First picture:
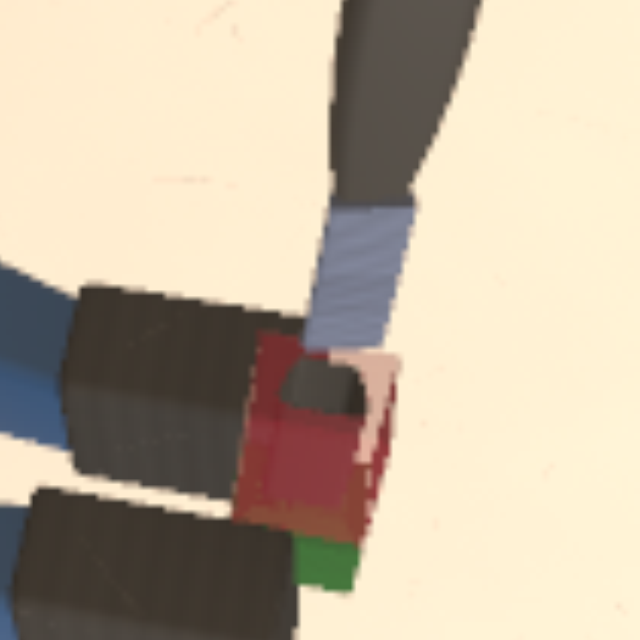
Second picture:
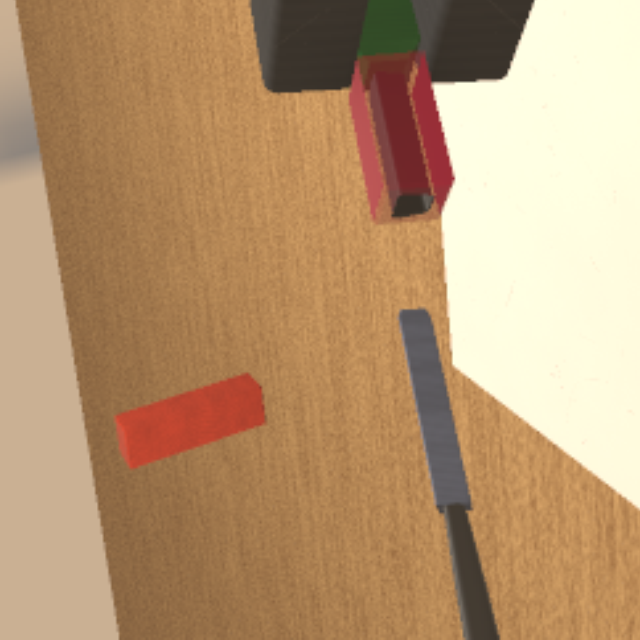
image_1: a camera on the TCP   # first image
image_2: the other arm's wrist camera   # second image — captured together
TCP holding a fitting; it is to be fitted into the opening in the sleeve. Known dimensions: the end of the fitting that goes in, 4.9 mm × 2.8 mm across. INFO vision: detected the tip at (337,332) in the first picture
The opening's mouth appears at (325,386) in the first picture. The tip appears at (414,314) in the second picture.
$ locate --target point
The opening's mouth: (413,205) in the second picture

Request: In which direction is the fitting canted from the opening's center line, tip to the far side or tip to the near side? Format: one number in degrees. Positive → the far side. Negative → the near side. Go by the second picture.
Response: 0

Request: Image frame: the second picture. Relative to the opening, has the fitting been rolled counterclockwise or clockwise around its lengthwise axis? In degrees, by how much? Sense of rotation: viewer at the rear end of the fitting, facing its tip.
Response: 14° counterclockwise
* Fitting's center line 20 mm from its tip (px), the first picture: (377,153)
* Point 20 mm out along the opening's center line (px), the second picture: (459,417)
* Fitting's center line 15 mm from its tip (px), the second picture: (450,488)
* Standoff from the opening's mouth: 10.7 mm
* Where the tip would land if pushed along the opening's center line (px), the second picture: (392,206)
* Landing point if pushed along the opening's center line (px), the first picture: (319,414)
